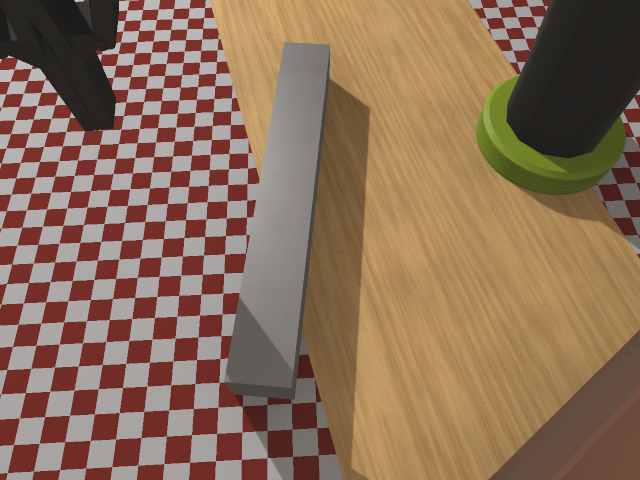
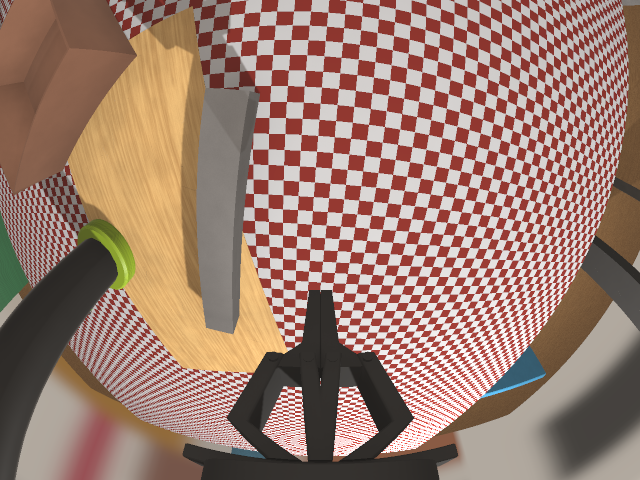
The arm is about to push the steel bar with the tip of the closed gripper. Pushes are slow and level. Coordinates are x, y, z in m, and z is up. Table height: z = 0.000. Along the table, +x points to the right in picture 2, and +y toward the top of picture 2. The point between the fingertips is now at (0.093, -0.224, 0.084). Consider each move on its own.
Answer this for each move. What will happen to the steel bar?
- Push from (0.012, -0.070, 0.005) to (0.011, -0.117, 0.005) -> It slides along with almost no turn.
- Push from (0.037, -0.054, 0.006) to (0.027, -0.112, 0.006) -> It slides along with almost no turn.
